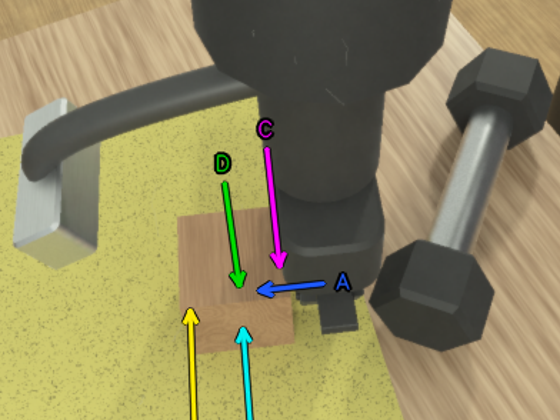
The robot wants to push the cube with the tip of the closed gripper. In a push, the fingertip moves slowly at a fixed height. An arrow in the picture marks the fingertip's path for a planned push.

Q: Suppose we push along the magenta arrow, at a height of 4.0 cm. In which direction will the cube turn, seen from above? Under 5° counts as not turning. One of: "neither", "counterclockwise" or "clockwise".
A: clockwise
